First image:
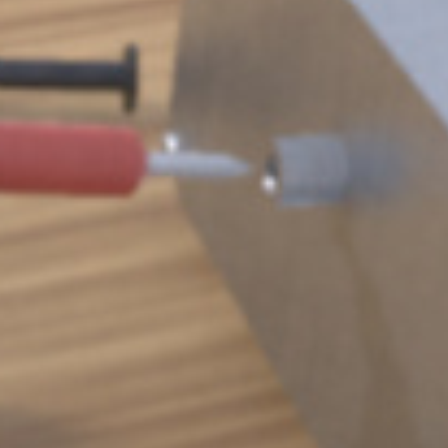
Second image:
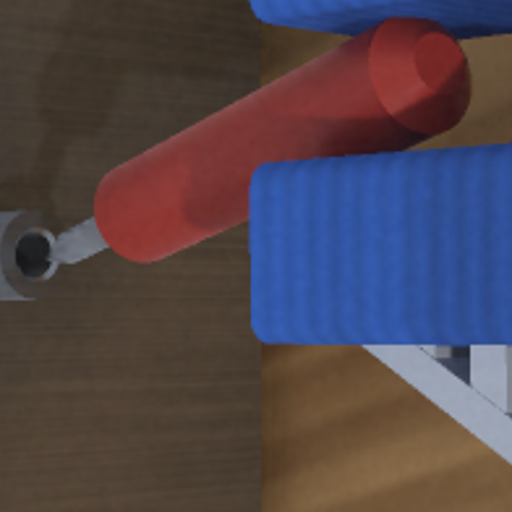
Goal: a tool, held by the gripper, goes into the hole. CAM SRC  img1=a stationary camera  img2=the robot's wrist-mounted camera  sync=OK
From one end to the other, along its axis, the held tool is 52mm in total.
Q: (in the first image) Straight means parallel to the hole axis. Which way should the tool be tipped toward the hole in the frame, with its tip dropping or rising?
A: rising
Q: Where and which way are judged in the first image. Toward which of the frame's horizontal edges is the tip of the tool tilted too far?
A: Toward the bottom edge
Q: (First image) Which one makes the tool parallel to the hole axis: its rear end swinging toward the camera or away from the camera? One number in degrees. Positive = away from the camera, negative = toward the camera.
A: 14
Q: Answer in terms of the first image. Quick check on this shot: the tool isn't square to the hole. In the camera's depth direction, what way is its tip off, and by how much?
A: Away from the camera, 14°
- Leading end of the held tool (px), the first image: [253, 168]
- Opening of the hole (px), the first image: [272, 172]
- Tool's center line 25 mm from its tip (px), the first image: [42, 159]
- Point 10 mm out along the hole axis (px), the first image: [179, 175]
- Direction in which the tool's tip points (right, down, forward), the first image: [0.89, 0.08, 0.44]
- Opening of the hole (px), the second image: [36, 254]
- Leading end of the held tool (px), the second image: [48, 258]
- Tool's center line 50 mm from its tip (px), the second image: [419, 73]
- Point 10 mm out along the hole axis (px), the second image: [114, 251]
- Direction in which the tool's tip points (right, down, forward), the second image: [-0.54, 0.19, 0.82]
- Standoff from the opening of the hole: 1.9 mm
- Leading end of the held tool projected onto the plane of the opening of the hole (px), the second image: [33, 258]
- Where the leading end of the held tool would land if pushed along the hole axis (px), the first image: [271, 167]
